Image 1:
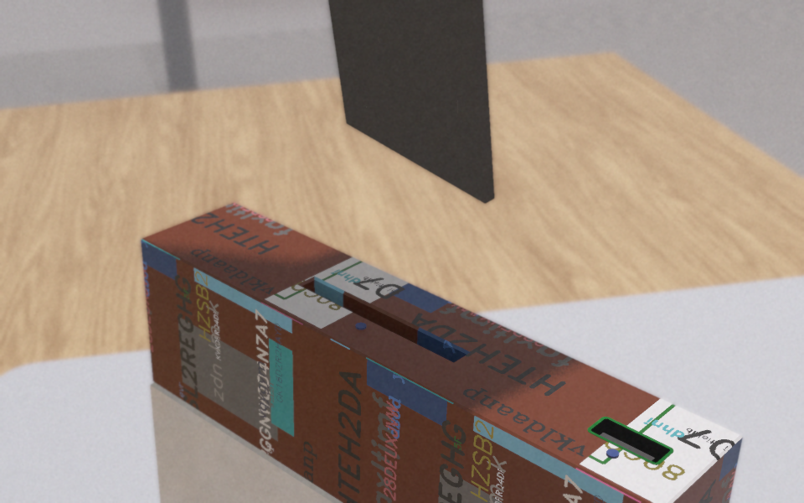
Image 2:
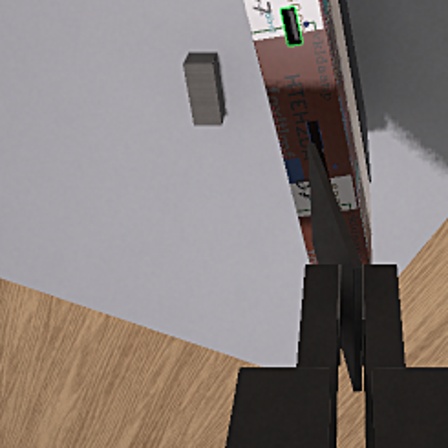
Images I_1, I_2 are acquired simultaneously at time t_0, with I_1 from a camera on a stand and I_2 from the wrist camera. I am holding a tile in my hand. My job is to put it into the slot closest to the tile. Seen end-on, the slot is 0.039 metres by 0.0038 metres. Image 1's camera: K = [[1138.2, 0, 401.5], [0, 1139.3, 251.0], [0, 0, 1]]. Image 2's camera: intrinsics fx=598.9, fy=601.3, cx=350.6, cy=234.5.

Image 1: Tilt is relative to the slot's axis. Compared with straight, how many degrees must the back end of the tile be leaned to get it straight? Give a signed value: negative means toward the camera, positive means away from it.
+9°
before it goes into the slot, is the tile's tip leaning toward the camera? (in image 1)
no
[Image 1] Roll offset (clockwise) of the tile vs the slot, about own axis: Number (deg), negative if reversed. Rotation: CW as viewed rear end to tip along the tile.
+10
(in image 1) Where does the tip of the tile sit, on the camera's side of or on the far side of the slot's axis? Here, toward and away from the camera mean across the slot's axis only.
Camera's side
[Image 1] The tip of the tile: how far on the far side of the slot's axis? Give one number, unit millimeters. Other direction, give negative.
-4.7
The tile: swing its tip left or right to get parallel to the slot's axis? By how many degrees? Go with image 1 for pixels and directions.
Left, 7 deg
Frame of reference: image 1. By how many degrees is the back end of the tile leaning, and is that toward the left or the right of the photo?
7°, toward the left.
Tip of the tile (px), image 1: (416, 159)
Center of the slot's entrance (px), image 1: (379, 316)
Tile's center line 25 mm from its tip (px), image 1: (401, 25)
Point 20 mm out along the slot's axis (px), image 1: (382, 221)
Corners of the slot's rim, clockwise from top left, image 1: (300, 284), (314, 277), (467, 352), (453, 360)
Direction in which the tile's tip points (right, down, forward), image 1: [0.10, 0.80, 0.60]
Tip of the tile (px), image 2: (313, 195)
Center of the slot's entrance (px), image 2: (322, 168)
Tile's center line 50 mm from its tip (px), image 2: (340, 278)
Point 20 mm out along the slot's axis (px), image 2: (319, 193)
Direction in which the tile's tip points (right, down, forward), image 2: [-0.20, -0.50, 0.84]
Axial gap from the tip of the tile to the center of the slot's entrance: 34.1 mm
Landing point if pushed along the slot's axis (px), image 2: (317, 151)
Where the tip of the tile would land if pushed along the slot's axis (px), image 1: (409, 330)
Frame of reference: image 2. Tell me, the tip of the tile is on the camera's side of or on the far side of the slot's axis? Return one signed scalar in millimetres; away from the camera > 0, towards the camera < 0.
-6.9
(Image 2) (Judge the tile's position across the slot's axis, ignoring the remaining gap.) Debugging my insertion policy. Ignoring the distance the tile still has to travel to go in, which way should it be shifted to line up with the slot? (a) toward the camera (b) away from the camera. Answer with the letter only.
b
